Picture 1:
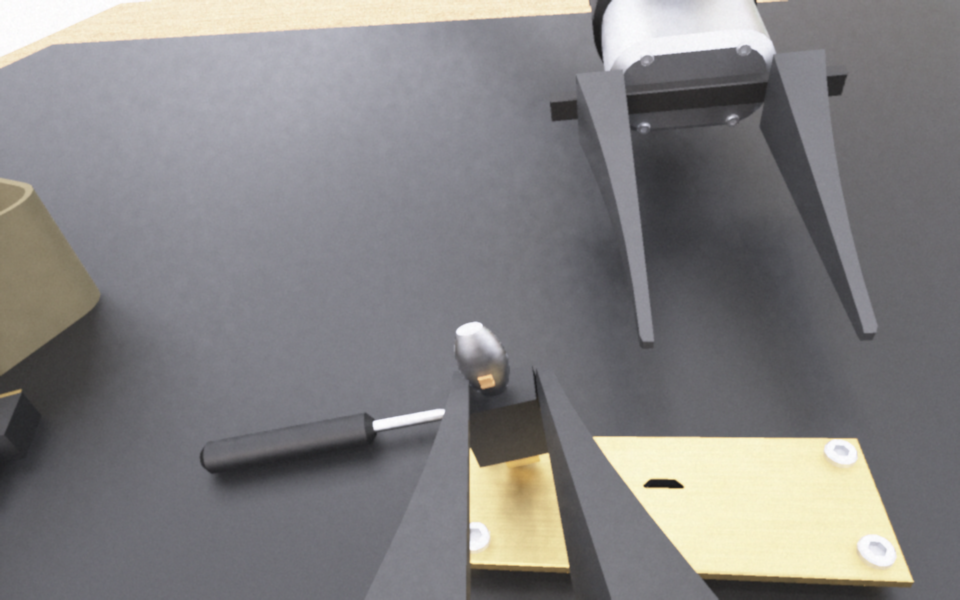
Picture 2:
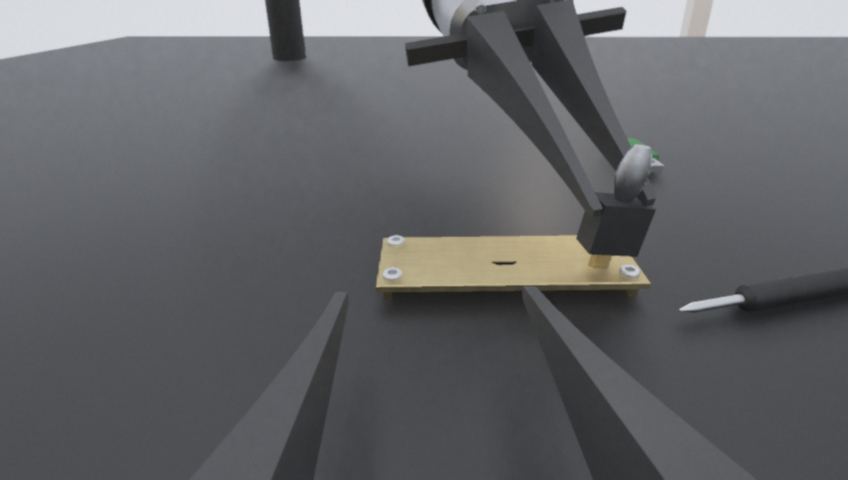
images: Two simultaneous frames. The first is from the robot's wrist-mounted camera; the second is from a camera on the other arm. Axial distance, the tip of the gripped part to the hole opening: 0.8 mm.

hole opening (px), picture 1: x=663, y=483
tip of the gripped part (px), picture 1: x=524, y=462
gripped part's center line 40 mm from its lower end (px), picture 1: x=476, y=347
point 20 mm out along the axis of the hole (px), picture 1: x=666, y=428
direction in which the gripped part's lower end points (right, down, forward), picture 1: [0.29, 0.75, 0.59]
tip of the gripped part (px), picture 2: x=599, y=267
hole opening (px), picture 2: x=504, y=263
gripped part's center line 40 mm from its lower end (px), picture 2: x=636, y=162
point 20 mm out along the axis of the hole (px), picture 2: x=507, y=214
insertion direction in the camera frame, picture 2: [0.02, 0.88, 0.47]
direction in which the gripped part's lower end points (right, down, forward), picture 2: [-0.14, 0.87, 0.47]
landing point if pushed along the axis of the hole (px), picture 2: x=598, y=269
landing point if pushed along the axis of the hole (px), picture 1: x=524, y=464
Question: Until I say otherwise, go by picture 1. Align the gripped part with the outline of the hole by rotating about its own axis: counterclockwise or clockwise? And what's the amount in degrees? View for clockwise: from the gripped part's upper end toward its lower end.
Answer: clockwise, 9 deg
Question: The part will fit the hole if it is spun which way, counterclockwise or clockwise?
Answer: clockwise
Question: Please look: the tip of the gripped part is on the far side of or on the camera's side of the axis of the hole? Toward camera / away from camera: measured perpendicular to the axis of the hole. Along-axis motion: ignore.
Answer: far side
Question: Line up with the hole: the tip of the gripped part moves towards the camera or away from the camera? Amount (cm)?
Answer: towards, 0.62 cm
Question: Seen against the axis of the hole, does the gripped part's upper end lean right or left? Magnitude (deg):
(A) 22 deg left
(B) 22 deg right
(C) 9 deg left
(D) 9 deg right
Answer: C
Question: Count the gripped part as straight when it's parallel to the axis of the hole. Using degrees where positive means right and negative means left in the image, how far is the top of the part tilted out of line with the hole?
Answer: -9°
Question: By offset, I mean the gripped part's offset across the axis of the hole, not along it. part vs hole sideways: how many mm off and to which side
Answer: 33.1 mm, left
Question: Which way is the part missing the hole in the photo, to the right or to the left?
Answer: It's missing it to the left.
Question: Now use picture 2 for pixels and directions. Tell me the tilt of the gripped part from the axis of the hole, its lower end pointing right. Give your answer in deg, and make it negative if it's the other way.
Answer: -9
